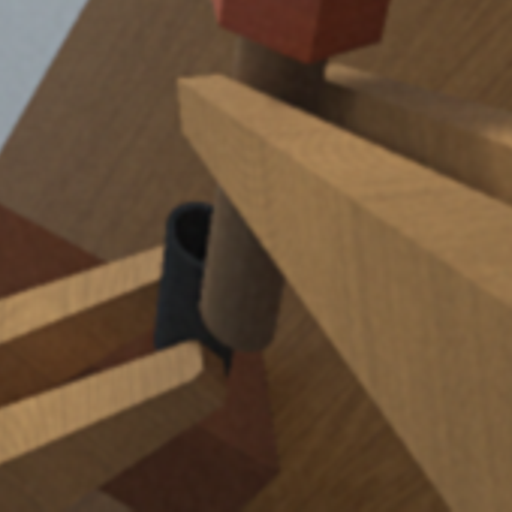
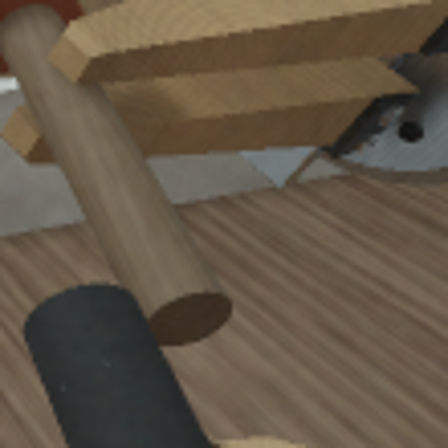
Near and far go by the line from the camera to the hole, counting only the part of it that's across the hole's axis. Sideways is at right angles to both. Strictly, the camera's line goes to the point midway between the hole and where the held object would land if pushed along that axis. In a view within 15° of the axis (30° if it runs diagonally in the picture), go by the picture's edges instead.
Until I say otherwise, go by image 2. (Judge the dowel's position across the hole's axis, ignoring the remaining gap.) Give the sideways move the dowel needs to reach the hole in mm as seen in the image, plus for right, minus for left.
-12.7 mm
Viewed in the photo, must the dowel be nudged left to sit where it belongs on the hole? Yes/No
Yes
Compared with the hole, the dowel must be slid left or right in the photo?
Left
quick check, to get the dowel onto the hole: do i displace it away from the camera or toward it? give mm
toward the camera, 10.2 mm
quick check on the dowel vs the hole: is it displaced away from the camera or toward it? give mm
away from the camera, 10.2 mm
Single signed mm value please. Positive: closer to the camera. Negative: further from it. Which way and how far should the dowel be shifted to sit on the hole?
10.2
